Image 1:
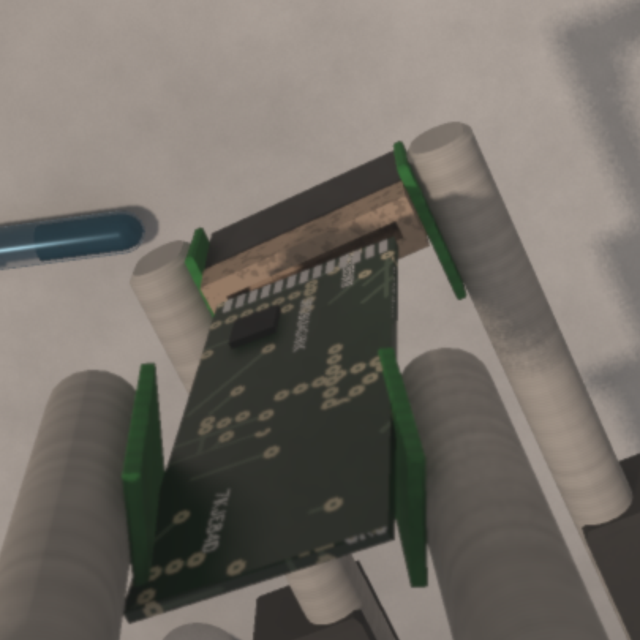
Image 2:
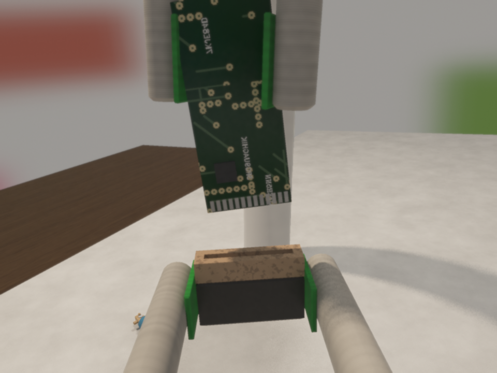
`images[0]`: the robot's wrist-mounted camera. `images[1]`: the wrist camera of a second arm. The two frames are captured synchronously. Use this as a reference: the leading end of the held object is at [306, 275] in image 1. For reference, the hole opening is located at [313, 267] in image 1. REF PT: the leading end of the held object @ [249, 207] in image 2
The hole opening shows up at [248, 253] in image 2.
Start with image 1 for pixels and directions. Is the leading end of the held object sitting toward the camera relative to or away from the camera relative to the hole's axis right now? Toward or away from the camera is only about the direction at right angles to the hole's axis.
Toward

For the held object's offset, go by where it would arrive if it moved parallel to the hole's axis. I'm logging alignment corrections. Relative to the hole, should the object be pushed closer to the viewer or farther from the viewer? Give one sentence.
It should be pushed farther from the viewer.

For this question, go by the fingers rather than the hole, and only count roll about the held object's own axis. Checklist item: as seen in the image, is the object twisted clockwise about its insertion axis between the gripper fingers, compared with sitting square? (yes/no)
No

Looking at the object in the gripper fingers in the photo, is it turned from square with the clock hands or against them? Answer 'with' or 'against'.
against

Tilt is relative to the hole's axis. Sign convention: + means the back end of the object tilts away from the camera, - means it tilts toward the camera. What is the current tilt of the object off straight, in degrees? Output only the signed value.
+2.3

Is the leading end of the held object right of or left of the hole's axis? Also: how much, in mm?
Left, 1.1 mm

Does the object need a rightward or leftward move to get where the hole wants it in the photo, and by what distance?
Rightward, 1.1 mm

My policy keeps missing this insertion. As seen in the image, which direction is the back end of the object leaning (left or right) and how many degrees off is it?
Left, 4.3 degrees

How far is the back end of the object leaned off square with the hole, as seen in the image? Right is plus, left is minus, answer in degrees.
-4.3°

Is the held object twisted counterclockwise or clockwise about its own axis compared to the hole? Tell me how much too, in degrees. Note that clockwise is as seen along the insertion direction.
Clockwise, 1.2 degrees

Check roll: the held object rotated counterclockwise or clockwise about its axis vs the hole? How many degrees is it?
Clockwise, 1.2 degrees

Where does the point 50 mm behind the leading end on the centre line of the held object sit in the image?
[269, 490]

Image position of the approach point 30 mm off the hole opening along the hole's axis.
[314, 359]

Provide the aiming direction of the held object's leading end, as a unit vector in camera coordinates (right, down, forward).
[0.11, -0.34, 0.93]

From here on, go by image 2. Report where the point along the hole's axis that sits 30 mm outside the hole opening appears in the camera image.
[244, 164]

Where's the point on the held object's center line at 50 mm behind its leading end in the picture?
[226, 45]

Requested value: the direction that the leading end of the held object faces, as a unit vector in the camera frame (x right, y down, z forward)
[0.13, 0.94, 0.32]

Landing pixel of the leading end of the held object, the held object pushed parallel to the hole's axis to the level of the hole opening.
[251, 246]

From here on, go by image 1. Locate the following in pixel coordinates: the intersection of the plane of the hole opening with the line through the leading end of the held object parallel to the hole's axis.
[306, 236]

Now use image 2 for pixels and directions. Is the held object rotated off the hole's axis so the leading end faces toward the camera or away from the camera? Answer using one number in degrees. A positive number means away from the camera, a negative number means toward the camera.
0.3

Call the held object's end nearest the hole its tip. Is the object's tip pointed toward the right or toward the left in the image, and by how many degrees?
Toward the right, 4.9°

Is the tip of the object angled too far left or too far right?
Too far right
